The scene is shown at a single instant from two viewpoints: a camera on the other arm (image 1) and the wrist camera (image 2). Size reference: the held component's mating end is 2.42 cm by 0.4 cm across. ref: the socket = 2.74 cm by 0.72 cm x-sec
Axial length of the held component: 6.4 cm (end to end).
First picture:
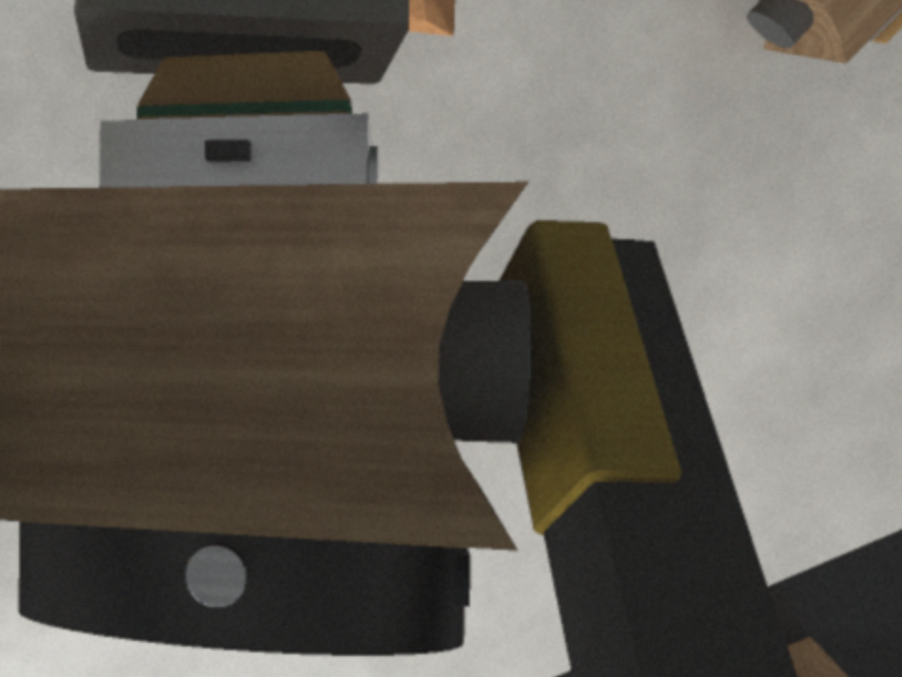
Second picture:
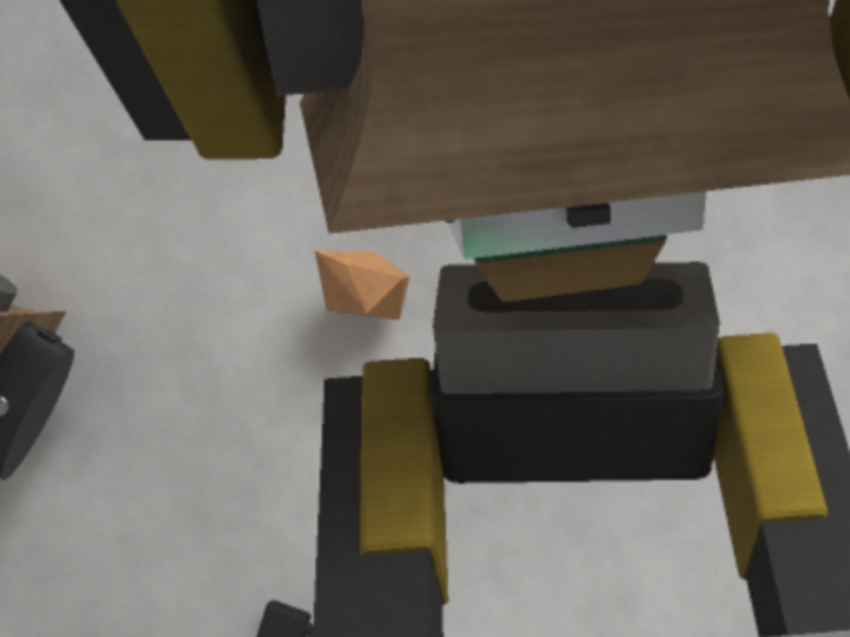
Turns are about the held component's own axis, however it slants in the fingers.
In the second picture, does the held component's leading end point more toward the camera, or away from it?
Away

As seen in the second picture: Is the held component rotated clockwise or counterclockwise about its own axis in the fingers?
Counterclockwise

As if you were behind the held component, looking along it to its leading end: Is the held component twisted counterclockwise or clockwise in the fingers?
Counterclockwise

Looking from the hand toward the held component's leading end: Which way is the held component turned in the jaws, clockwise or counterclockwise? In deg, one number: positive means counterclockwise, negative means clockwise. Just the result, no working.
15
